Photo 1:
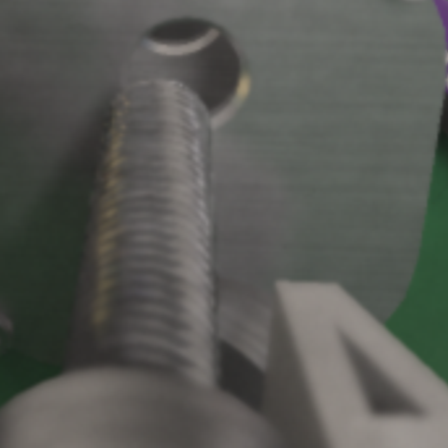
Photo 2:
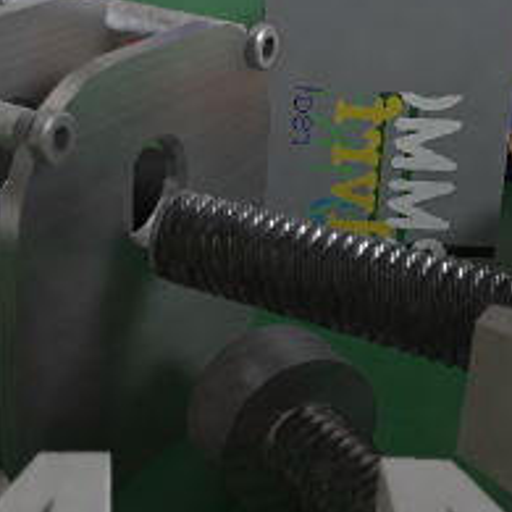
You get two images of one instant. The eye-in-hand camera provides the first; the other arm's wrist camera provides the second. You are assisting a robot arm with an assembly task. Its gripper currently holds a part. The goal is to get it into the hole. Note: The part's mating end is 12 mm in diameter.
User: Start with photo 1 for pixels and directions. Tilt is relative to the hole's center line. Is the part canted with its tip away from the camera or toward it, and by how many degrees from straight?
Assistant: Tip away from the camera, 3°

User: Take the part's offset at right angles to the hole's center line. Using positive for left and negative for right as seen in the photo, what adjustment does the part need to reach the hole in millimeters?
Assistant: -3.7 mm

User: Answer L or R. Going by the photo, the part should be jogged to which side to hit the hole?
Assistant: R

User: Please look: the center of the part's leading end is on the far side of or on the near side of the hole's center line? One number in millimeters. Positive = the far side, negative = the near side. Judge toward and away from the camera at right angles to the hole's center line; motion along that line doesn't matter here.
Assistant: +3.2

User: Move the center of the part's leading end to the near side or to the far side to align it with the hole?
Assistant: Near side

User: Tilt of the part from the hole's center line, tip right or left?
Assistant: Right

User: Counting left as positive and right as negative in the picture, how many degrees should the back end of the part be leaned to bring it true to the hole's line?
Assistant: -3°
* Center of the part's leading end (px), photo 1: (157, 126)
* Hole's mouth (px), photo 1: (185, 77)
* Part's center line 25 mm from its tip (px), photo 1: (150, 238)
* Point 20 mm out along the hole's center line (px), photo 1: (196, 163)
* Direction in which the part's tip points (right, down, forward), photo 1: [0.09, -0.34, 0.94]
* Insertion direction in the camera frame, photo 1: [0.02, -0.38, 0.92]
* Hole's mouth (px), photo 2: (156, 190)
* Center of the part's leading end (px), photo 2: (175, 234)
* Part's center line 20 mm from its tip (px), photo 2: (313, 273)
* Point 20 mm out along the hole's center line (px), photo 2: (295, 228)
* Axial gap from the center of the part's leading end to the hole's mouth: 5.0 mm
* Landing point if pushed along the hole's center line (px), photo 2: (141, 224)
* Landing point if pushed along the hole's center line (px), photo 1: (156, 106)
